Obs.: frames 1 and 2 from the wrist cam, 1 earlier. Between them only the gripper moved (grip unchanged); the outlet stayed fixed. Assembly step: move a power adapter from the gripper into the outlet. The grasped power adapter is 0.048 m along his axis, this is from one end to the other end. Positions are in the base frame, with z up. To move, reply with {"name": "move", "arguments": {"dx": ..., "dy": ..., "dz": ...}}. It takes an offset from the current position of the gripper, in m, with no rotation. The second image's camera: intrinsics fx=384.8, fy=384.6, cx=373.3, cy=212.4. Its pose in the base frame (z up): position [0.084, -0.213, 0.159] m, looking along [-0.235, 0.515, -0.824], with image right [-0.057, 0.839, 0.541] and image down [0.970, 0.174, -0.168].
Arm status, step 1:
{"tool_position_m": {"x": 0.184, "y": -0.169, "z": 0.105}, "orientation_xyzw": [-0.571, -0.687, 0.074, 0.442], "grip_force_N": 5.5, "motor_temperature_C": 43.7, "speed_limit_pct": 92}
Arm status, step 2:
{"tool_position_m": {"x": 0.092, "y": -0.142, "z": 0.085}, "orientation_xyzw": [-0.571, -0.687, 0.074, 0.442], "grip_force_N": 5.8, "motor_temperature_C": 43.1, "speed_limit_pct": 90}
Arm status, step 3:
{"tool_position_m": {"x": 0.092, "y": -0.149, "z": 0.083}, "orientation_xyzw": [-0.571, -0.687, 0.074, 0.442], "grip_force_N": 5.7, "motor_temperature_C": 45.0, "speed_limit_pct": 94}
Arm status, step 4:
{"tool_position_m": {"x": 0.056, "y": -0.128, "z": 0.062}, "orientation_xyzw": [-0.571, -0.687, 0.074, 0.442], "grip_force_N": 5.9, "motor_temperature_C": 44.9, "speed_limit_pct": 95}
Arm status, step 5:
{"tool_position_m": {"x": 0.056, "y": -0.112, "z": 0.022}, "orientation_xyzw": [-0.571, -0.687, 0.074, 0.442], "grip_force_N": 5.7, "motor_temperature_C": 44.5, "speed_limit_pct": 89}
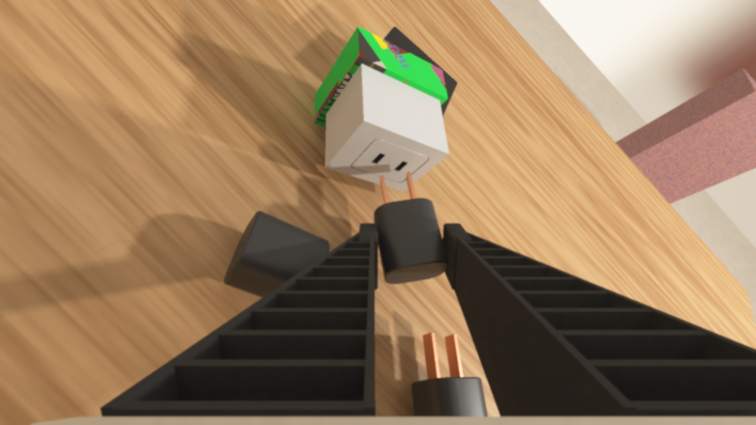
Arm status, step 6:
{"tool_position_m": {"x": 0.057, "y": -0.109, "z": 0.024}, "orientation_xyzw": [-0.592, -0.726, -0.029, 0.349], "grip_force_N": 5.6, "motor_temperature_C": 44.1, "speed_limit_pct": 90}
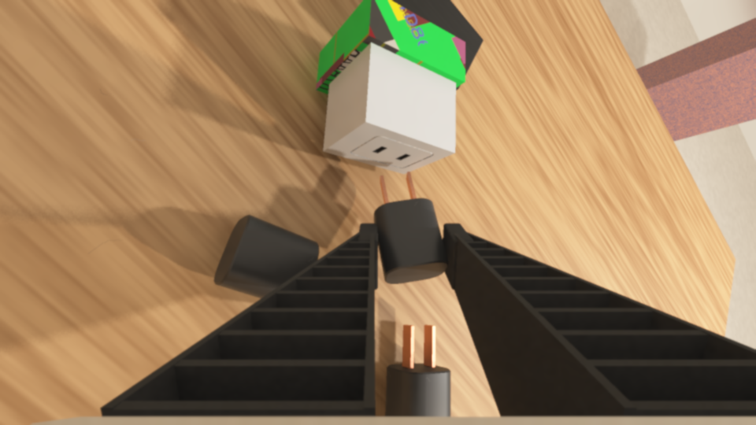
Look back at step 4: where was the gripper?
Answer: {"x": 0.056, "y": -0.128, "z": 0.062}
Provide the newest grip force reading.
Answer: 5.6 N
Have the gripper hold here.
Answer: {"name": "move", "arguments": {"dx": 0.000, "dy": 0.000, "dz": 0.000}}
